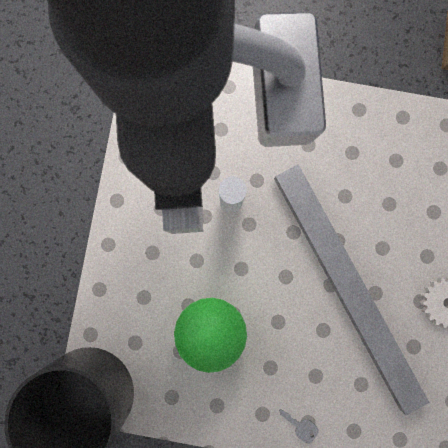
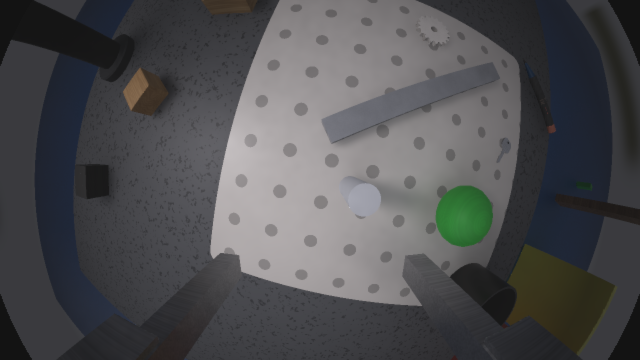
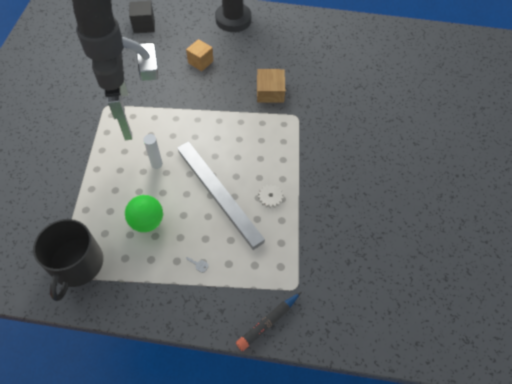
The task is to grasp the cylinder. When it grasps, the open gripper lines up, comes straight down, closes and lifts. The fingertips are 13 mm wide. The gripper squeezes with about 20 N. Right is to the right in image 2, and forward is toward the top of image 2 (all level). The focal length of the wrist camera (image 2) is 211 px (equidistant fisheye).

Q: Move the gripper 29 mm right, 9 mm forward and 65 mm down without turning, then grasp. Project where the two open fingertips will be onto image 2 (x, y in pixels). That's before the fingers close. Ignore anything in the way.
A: (301, 220) and (407, 218)

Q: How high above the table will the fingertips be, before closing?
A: 56 mm

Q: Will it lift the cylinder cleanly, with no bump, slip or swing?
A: No
